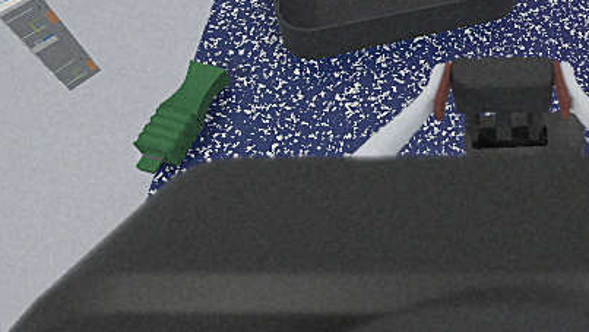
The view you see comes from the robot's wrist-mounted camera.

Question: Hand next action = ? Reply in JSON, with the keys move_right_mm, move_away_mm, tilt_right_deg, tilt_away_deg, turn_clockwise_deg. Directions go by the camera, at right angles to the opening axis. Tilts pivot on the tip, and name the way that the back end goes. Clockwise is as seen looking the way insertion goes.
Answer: {"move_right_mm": 1.4, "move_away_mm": -1.7, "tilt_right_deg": -5, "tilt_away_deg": 1, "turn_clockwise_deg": 0}
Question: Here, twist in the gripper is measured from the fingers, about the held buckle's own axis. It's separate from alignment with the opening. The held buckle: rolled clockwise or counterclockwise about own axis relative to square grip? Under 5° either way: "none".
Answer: none
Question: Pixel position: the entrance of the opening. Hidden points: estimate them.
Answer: [509, 136]
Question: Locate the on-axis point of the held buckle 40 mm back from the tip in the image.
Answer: [502, 83]
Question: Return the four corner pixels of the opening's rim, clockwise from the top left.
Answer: [472, 128], [546, 124], [548, 146], [471, 149]
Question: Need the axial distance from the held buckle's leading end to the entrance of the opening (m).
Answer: 0.0031 m
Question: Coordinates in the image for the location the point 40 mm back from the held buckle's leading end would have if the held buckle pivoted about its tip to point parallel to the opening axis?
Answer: [491, 84]
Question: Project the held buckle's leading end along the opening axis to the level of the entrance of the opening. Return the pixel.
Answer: [505, 133]
